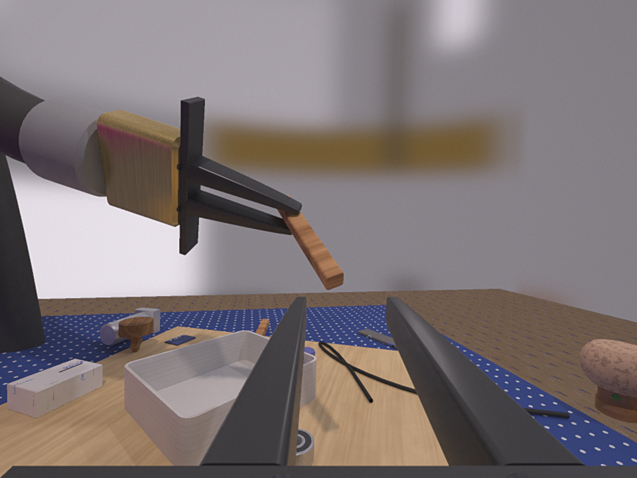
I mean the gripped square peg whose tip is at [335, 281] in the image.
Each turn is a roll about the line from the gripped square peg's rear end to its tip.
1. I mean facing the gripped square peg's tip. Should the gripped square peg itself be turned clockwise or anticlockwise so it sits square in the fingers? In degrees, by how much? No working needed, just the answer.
clockwise, 18 degrees
